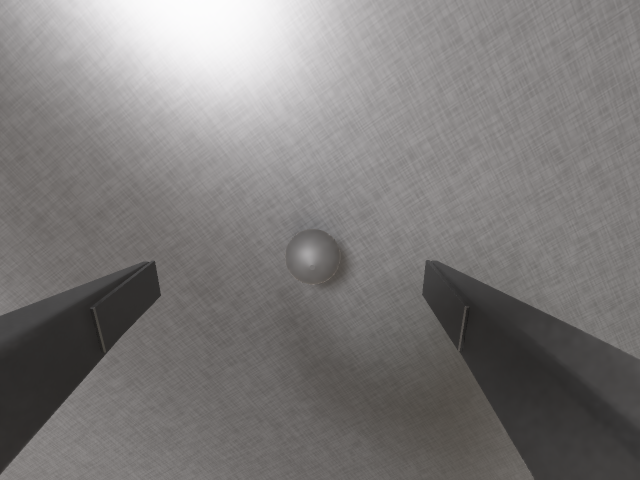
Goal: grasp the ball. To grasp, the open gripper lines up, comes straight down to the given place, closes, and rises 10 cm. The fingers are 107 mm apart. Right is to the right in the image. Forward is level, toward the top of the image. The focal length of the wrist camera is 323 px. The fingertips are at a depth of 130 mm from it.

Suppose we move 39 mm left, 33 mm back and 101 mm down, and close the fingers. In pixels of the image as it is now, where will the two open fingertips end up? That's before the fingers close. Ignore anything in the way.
[177, 260] and [323, 260]

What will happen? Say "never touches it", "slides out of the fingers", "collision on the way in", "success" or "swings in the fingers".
collision on the way in
